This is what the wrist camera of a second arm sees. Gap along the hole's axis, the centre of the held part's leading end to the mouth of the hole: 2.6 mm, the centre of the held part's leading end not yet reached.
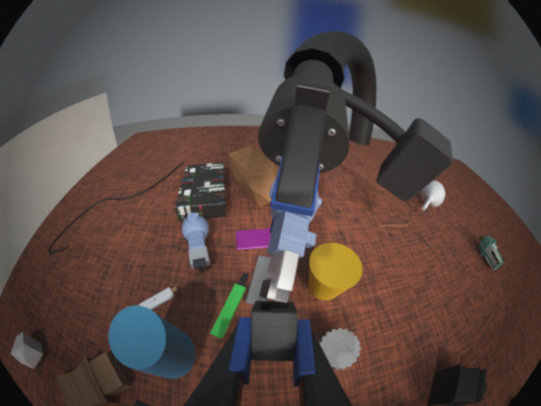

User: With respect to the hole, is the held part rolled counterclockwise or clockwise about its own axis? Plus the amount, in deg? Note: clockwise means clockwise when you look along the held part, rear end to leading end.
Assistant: 21 degrees counterclockwise

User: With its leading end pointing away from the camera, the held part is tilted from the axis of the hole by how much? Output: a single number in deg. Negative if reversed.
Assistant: -14

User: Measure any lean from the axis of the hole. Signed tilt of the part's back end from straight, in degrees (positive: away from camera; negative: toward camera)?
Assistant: +14°

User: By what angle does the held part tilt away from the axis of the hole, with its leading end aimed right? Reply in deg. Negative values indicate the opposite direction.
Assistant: -11

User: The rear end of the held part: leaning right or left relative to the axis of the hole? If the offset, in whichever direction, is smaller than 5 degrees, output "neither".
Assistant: Right

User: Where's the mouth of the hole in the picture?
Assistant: [274, 306]

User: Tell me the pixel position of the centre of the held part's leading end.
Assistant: [274, 300]

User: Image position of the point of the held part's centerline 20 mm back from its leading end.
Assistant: [283, 259]

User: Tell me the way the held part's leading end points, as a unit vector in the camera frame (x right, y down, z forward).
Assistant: [-0.22, 0.86, -0.46]

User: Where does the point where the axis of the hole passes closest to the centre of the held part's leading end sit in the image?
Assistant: [274, 300]

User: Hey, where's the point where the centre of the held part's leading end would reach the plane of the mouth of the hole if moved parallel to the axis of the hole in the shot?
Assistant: [274, 305]

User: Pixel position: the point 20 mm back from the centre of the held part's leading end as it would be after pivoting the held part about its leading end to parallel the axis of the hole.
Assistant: [275, 257]
